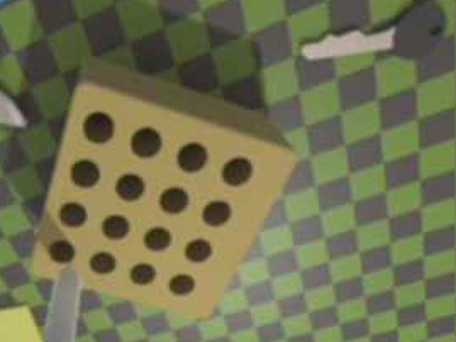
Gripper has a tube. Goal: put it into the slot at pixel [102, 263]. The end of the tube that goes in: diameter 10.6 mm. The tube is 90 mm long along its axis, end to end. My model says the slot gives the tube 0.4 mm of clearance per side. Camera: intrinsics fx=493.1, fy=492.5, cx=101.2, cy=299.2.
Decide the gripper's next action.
Shift the tube 13.3 mm right and 1.7 mm towards the camera. Then slide it straight in.

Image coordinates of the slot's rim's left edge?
(89, 262)

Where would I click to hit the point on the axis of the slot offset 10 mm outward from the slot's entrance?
(102, 276)

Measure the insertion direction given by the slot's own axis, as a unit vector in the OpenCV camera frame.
[0.03, -0.59, 0.81]

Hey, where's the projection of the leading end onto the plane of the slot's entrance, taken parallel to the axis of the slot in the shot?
(71, 263)

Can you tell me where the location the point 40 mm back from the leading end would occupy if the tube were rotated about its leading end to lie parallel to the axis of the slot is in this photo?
(61, 326)

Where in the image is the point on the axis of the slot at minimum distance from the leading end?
(102, 265)
